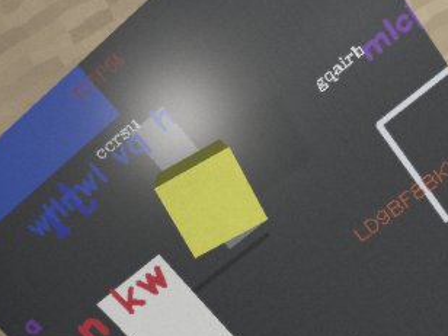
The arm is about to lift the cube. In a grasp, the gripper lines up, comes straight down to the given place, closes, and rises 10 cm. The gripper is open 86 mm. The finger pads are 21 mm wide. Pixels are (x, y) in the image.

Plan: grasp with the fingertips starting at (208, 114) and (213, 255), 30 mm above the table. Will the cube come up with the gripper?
Yes
